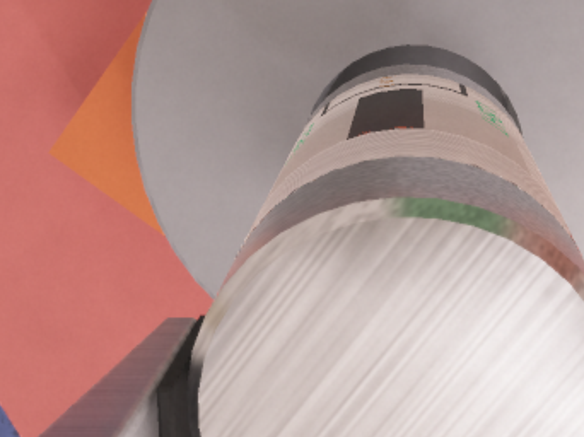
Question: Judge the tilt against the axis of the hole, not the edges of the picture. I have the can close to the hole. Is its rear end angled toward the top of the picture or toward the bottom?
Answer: Bottom
